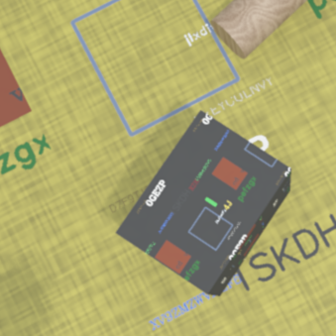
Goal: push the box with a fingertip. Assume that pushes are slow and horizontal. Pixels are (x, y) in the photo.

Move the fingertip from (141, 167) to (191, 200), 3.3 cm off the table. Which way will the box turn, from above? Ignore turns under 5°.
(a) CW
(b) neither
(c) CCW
b
